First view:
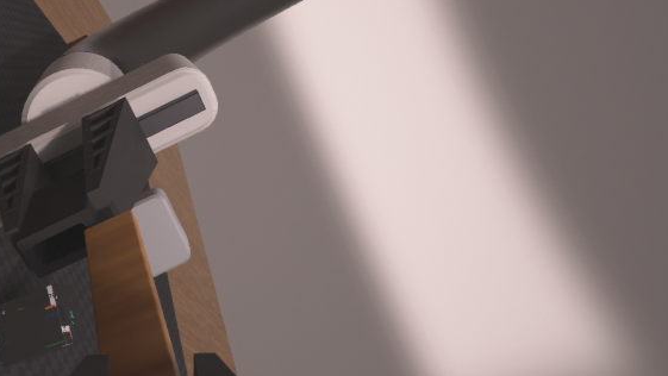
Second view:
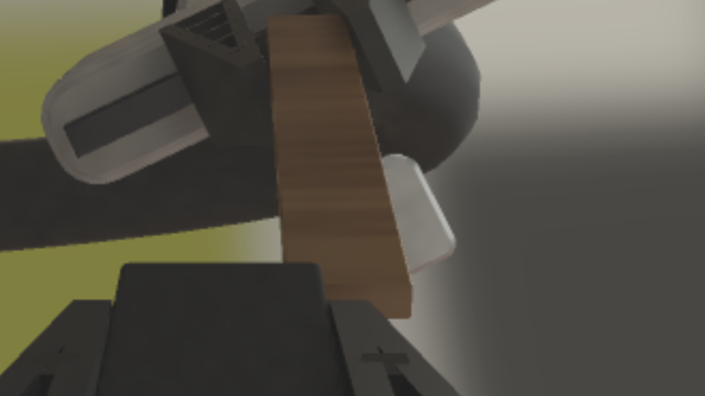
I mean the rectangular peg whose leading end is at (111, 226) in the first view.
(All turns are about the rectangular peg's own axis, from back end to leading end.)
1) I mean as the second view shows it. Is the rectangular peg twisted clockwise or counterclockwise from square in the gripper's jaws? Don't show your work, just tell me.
Clockwise
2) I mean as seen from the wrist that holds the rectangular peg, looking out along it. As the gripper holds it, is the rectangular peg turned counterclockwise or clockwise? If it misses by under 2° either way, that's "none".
Counterclockwise
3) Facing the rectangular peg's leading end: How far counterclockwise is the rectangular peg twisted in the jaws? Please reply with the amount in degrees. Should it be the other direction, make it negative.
-21.7
